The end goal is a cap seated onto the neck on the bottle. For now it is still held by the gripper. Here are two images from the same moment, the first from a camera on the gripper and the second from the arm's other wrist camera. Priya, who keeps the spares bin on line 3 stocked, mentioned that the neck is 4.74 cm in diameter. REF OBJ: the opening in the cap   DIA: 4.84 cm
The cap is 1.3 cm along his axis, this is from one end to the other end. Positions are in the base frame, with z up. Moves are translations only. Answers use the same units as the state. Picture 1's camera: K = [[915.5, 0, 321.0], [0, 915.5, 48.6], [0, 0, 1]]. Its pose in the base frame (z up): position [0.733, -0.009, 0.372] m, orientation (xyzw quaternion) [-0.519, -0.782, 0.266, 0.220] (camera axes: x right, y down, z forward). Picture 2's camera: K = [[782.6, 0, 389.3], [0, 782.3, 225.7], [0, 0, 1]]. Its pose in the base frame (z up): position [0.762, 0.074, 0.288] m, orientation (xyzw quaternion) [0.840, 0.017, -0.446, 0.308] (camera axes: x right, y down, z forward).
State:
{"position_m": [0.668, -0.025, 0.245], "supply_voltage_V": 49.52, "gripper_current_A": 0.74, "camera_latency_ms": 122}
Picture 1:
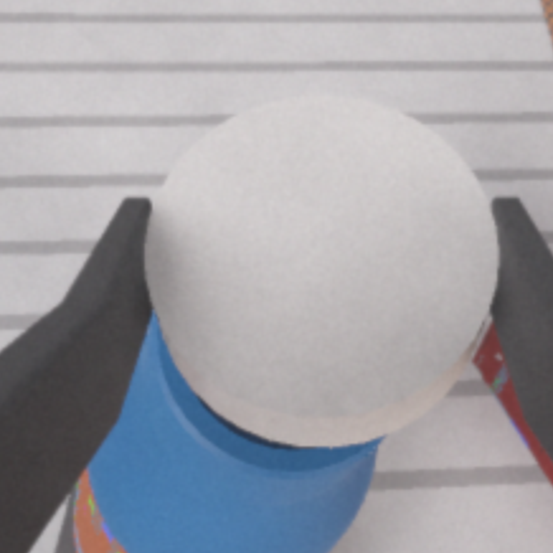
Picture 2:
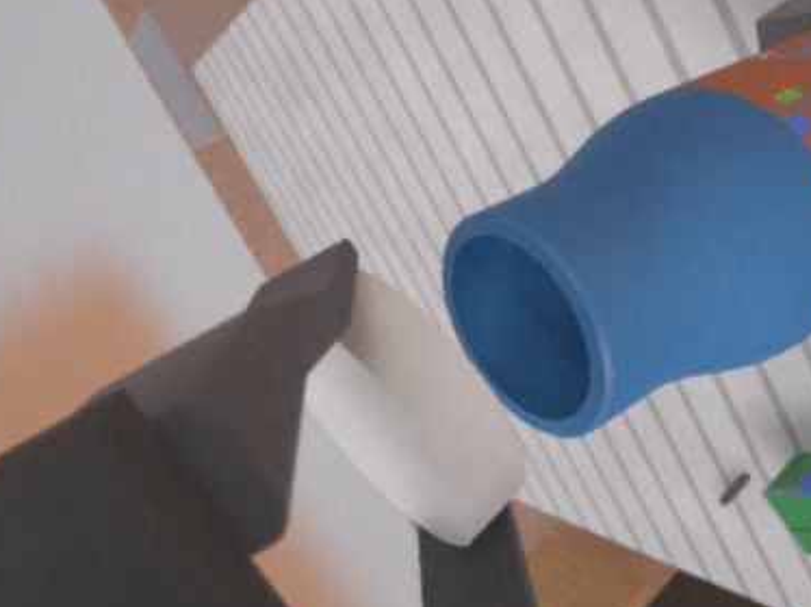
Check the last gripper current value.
0.74 A

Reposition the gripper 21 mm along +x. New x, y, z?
[0.689, -0.025, 0.245]
